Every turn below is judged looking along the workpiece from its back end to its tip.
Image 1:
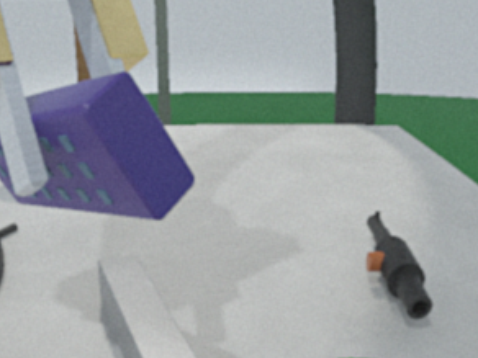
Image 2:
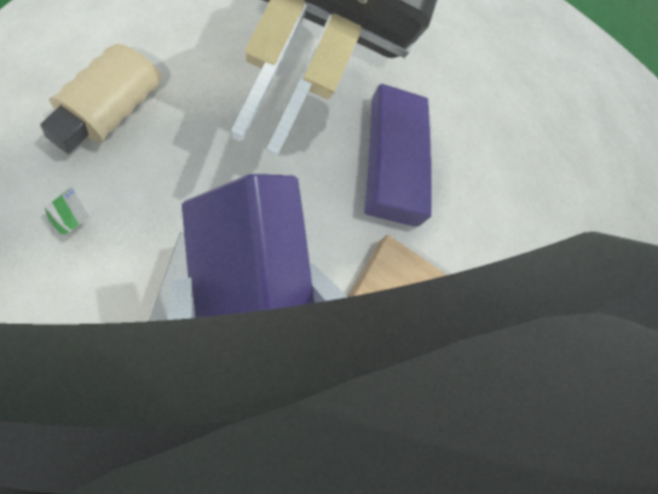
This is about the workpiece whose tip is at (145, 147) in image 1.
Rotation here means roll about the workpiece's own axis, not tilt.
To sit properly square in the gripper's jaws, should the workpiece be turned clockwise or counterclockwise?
Counterclockwise
